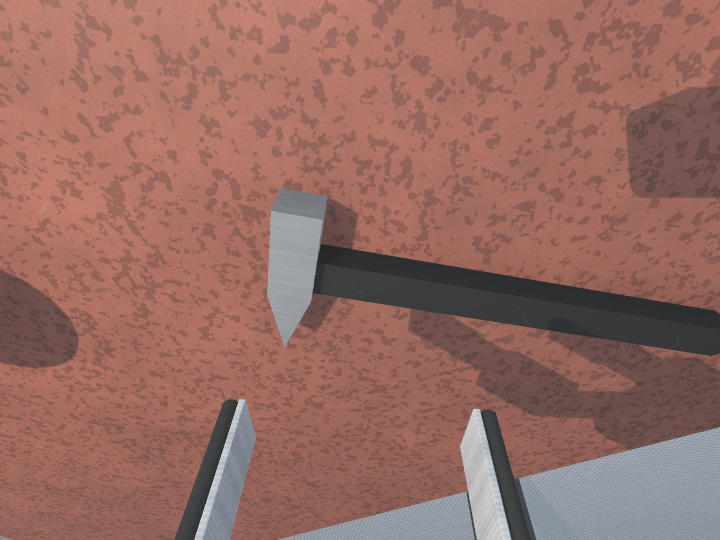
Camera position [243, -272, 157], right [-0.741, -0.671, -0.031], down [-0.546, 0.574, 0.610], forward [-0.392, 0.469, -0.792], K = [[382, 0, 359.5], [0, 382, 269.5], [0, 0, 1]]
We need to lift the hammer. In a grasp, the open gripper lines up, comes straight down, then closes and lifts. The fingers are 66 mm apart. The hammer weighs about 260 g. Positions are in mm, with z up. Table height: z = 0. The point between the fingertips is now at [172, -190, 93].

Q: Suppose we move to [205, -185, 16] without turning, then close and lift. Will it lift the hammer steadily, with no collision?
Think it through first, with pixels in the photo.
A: Open fingertips: [225, 233] and [375, 238]
Their height above the table: 16 mm
Way in: clear.
The fingers overlap it by 5 mm from their tips.
Width at the pads: 24 mm
Once gripped, the pads press on it head-on.
Weight: about 260 g
Center of mass: [332, 269], 27 mm horizontally from the middle of where it's gripped
The pads can hold that.
Answer: Yes.

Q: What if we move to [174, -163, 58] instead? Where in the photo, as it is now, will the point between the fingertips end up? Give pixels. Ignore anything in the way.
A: [312, 368]

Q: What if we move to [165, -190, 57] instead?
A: [374, 344]

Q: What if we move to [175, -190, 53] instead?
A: [355, 325]

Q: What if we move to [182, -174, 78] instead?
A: [308, 389]
